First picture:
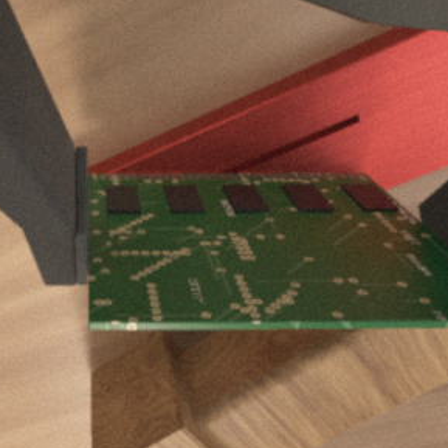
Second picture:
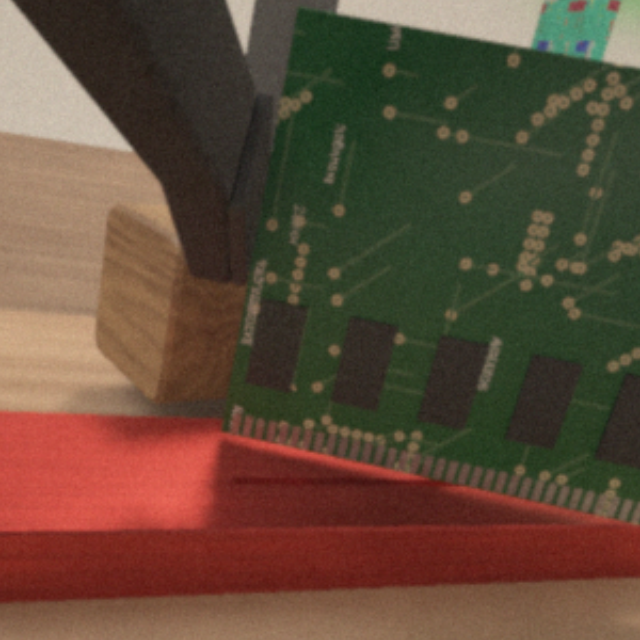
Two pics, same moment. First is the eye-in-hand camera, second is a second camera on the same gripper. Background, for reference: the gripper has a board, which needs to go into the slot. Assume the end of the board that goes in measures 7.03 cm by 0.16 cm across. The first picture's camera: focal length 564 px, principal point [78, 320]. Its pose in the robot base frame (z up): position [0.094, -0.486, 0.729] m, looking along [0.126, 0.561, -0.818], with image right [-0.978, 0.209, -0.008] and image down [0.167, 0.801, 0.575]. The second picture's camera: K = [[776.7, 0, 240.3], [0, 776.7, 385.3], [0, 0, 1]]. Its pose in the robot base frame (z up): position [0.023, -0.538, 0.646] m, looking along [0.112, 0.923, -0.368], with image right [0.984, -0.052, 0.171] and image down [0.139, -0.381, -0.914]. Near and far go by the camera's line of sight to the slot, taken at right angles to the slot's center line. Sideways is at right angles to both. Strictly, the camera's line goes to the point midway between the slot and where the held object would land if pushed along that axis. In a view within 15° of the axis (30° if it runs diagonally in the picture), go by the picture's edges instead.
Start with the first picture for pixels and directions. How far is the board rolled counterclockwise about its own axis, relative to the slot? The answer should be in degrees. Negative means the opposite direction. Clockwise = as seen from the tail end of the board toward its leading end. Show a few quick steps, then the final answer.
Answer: Across its leading end, its midline runs from [92, 177] to [358, 175]
Matched to the slot, that would run from [103, 227] to [361, 118]
So it's rolled about 25° clockwise
Final answer: -25

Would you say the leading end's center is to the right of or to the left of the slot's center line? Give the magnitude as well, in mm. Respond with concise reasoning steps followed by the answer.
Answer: Leading end at [224, 176], slot at [217, 177]
Gap along the axis ≈ 1.2 mm
Pushed straight in, it lands at [224, 174]
Its miss has a component of 7.1 px right
Scale that way ≈ 4.12 px/mm
Offset = 7.1 / 4.12 = 1.7 mm
Final answer: 1.7 mm right
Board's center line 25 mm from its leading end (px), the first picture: [248, 218]
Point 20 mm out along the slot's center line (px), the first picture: [234, 210]
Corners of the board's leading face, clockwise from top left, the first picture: [92, 174], [359, 172], [357, 178], [92, 180]
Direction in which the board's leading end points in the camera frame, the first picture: [0.01, -0.58, 0.82]
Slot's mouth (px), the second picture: [435, 482]
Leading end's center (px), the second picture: [428, 476]
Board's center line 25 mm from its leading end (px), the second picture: [471, 334]
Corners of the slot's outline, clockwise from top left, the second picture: [236, 477], [596, 481], [605, 487], [240, 484]
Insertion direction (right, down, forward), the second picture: [-0.17, 0.91, 0.37]
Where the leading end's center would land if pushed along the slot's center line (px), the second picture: [426, 482]
